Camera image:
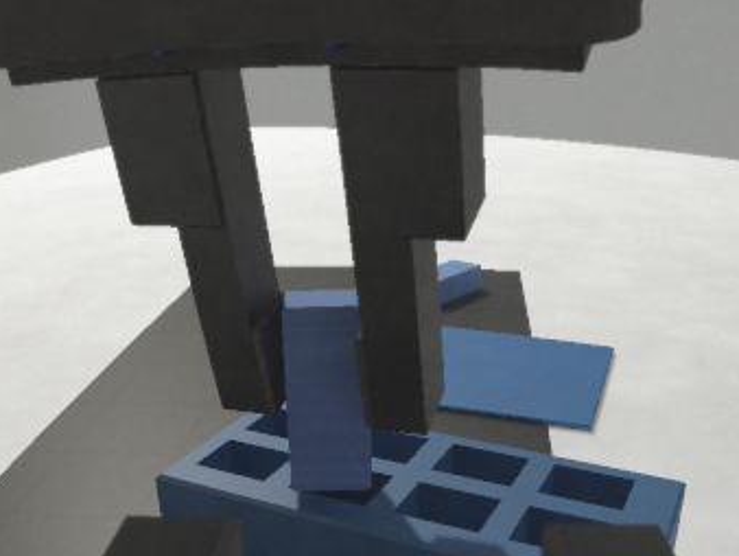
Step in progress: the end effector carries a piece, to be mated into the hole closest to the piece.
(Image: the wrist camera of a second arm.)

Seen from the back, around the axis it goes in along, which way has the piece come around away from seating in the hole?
Counterclockwise
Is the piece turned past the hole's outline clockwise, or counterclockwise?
counterclockwise
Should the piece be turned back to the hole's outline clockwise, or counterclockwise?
clockwise
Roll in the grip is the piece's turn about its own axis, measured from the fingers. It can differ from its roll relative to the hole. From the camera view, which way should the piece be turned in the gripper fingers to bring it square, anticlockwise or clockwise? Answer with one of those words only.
clockwise
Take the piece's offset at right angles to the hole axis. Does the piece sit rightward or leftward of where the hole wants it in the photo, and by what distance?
Leftward, 2.3 mm
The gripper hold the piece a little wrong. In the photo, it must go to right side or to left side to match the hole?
Right side
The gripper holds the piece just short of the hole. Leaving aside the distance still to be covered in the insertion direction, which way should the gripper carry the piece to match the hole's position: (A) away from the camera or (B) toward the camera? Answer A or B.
A
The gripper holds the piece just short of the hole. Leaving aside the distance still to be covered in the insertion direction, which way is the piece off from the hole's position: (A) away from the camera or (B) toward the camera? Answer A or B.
B
